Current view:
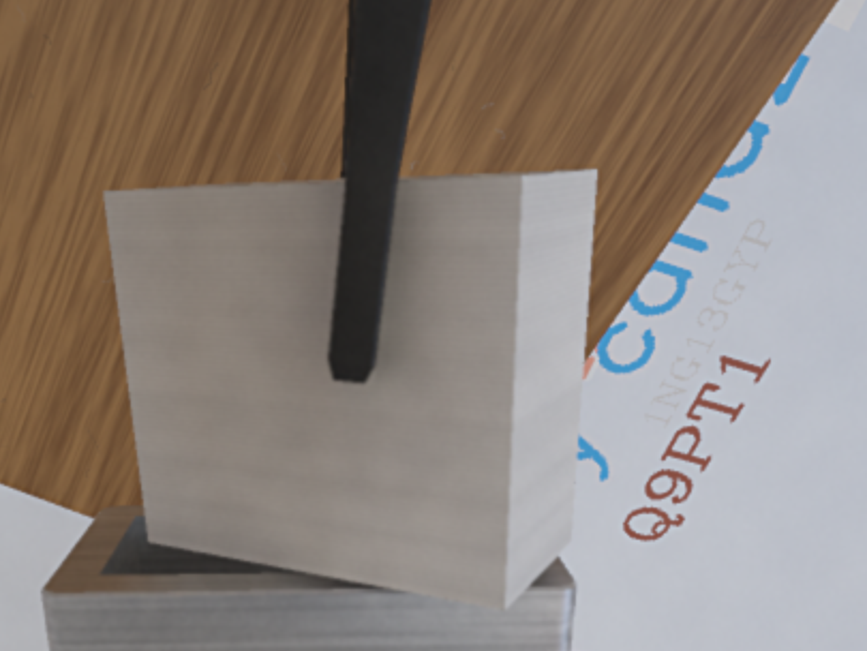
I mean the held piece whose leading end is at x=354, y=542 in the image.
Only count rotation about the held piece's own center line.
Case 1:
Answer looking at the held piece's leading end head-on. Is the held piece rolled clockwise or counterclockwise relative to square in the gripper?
counterclockwise

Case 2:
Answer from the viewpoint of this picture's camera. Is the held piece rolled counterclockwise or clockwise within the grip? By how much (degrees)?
clockwise, 30.9 deg

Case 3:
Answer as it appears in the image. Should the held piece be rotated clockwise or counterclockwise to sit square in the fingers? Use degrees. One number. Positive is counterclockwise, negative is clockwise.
30.9

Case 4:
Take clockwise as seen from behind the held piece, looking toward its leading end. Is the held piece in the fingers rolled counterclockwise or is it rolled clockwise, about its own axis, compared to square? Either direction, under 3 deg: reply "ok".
clockwise
